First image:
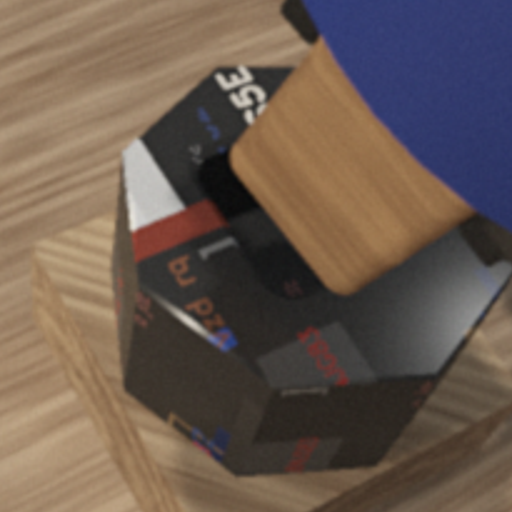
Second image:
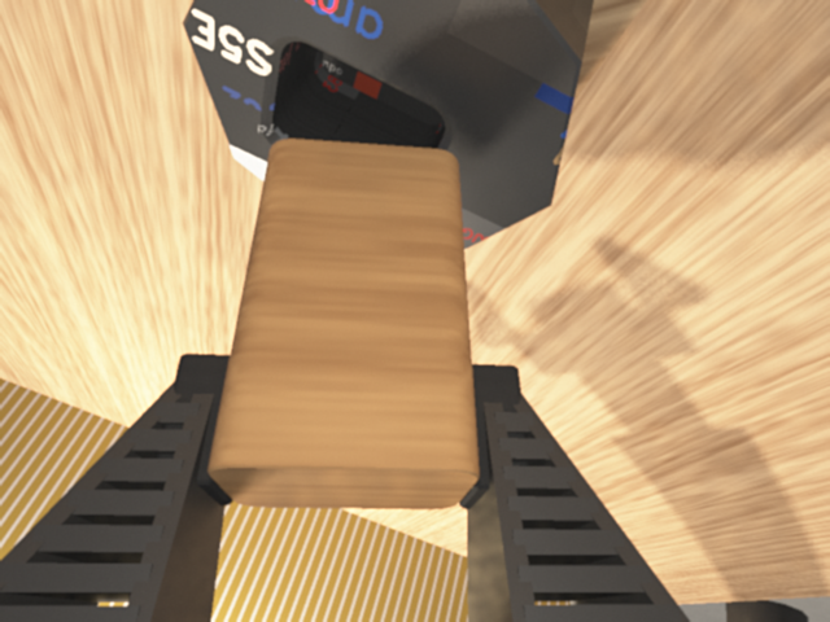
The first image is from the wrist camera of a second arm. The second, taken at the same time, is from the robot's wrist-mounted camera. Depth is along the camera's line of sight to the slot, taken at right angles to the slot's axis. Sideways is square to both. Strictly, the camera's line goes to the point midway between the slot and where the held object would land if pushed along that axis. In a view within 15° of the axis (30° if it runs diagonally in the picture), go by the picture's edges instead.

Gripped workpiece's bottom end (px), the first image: (328, 192)
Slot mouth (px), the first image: (290, 203)
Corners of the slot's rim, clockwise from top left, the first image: (188, 159), (297, 118), (392, 249), (281, 298)
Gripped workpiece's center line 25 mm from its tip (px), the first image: (380, 144)
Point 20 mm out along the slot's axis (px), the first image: (309, 145)
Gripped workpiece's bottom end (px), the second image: (364, 192)
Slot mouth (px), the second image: (351, 132)
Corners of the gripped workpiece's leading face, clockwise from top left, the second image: (265, 135), (462, 149), (443, 238), (282, 229)
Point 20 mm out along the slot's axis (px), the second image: (317, 190)
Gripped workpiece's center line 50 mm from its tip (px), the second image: (351, 425)
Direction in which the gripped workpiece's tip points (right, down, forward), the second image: [-0.01, -0.86, 0.51]
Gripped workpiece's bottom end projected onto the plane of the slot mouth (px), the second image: (387, 148)
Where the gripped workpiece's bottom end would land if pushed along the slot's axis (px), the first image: (313, 234)
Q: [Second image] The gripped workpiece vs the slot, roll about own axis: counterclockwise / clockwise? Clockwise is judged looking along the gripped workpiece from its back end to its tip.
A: Counterclockwise
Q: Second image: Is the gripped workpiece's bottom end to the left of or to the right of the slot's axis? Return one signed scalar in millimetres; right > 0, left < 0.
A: +8.5
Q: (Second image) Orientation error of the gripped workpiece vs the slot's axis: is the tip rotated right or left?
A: Left
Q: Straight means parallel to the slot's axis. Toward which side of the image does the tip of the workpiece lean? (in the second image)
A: Left
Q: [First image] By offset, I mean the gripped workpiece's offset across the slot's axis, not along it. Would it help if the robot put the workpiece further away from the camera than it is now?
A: Yes
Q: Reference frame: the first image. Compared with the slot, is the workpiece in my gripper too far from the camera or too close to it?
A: It's too close to the camera.
